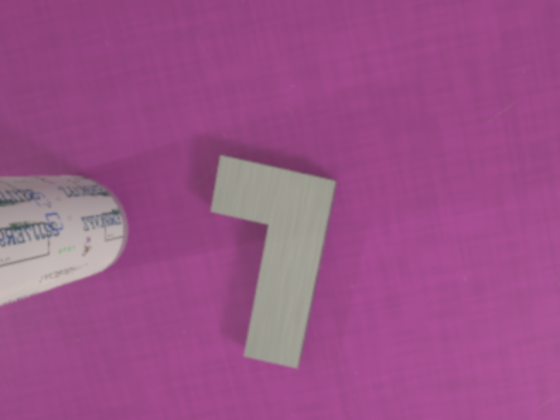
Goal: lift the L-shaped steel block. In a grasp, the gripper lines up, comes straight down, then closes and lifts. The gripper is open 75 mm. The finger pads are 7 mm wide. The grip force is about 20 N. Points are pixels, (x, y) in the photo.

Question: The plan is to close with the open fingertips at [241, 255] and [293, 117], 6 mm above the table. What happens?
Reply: It's held firmly, and lifts cleanly.
